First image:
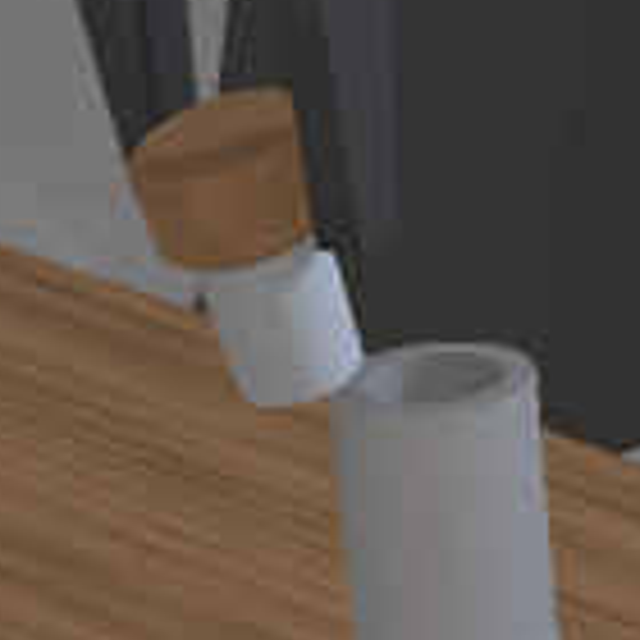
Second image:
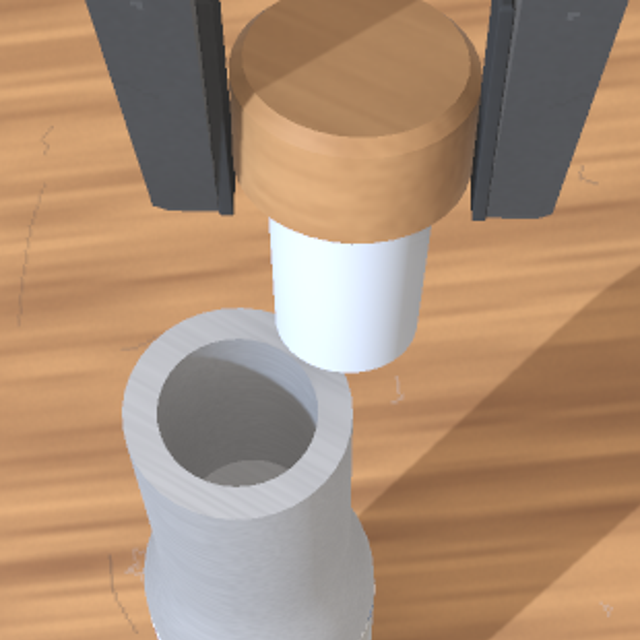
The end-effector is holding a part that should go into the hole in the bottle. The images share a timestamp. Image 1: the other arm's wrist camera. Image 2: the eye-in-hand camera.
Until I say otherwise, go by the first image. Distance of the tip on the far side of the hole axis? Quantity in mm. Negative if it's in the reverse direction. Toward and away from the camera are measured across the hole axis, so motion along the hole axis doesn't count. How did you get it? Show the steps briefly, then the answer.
The first image: tip at (301, 371), hole at (431, 378)
The second image: tip at (346, 318), hole at (237, 411)
Let g be the gap along the axis, d the offset away from the first image's camera, and s the offset to the right in the first image
s ≈ -12.5 mm
In the first image it looks 1.9 mm out along the axis: 0.94 g + 0.34 d + 0.01 s = 1.9
In the second image it looks 6.9 mm out along the axis: 0.44 g - 0.71 d - 0.55 s = 6.9
Solving: g = 1.8 mm, d = 1.1 mm
Answer: 1.1

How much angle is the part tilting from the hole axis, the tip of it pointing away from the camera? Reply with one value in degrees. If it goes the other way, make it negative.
9

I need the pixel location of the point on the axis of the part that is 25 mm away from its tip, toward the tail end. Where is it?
(224, 150)

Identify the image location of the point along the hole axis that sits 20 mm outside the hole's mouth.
(413, 180)

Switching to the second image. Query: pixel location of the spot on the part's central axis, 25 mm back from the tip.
(355, 78)

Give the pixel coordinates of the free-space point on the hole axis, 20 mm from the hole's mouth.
(222, 293)

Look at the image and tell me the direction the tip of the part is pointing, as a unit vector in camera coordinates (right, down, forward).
[-0.05, 0.48, 0.88]

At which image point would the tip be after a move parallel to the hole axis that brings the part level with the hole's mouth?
(346, 327)

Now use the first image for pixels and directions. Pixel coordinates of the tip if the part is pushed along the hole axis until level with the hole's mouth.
(302, 388)

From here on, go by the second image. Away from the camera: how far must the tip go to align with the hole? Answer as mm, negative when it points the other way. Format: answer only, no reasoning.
-7.6
